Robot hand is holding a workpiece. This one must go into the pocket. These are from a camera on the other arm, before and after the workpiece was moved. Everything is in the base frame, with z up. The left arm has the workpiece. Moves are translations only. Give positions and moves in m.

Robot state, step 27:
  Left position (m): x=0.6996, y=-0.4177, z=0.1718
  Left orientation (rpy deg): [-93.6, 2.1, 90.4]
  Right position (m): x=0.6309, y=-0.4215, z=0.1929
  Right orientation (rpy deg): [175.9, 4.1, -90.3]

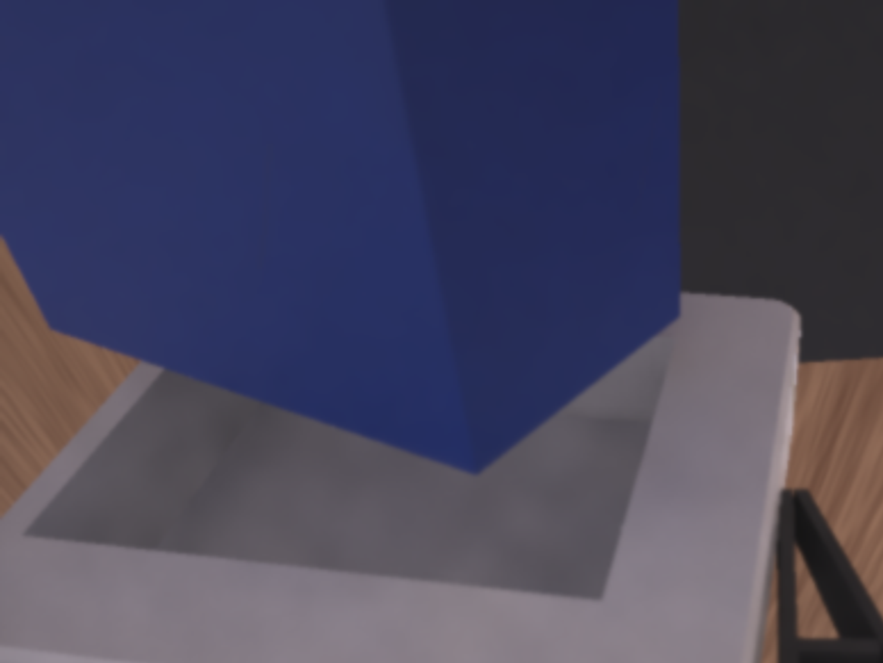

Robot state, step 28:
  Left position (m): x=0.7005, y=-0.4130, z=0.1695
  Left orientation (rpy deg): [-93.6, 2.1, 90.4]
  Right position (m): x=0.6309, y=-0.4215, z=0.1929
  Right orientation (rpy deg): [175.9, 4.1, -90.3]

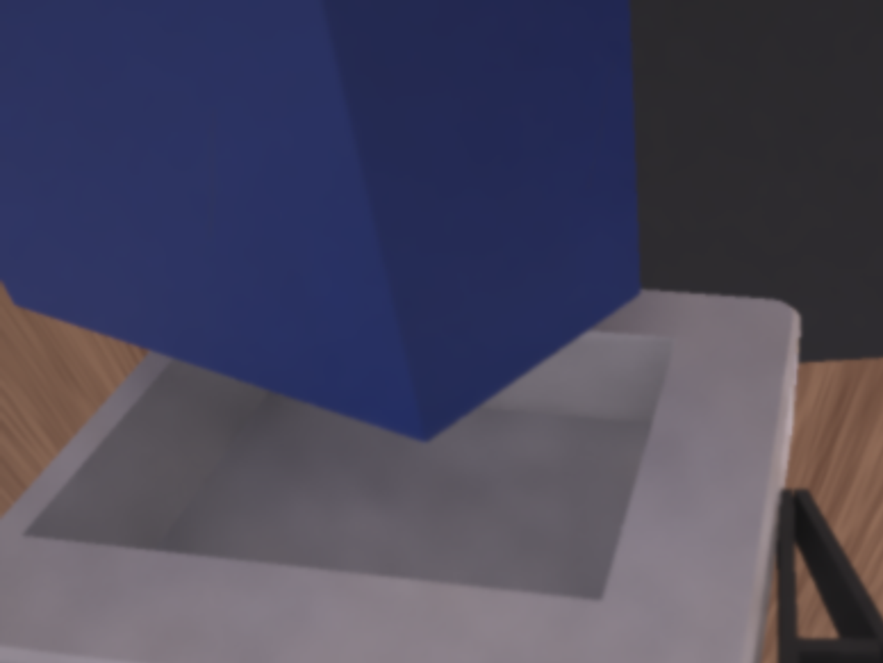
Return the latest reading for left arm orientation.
[-93.6, 2.1, 90.4]

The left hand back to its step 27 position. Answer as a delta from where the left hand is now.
x=-0.0009, y=-0.0047, z=0.0023
